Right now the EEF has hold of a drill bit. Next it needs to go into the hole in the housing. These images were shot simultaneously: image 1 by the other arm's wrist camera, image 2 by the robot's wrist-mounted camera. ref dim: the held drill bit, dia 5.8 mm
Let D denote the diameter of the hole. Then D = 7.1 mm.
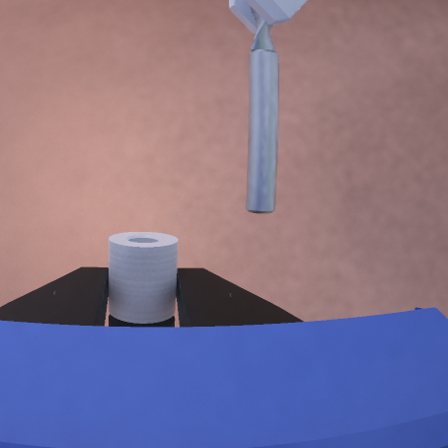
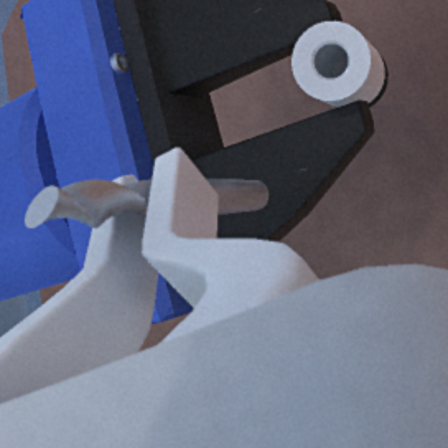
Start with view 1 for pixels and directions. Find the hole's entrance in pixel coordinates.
(143, 238)
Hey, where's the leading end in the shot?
(260, 211)
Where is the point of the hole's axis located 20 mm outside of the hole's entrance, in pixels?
(145, 152)
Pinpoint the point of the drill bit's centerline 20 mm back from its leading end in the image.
(263, 105)
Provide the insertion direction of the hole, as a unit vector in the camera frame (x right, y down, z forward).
[-0.02, 1.00, 0.08]
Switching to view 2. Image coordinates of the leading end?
(255, 195)
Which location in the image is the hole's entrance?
(330, 60)
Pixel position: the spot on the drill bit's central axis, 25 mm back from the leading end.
(202, 198)
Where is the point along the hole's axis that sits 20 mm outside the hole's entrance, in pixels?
(303, 42)
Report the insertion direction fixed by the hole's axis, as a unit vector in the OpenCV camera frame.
[0.32, -0.02, 0.95]
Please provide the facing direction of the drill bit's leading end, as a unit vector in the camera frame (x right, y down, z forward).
[0.32, -0.02, 0.95]
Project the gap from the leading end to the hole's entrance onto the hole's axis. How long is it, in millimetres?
10 mm
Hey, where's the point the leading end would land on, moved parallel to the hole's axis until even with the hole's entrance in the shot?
(271, 194)
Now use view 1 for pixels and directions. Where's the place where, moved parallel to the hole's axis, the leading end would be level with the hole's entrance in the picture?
(256, 261)
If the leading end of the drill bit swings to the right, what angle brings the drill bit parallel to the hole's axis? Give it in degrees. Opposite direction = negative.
0
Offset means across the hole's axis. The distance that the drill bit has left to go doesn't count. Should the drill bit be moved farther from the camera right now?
Yes
